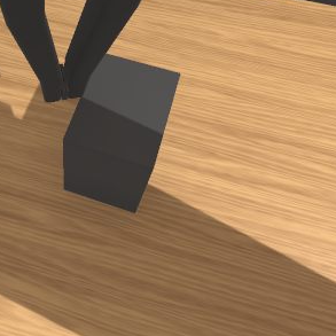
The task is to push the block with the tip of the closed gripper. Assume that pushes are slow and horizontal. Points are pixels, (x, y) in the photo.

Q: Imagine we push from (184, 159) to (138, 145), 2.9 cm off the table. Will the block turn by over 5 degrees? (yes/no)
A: no
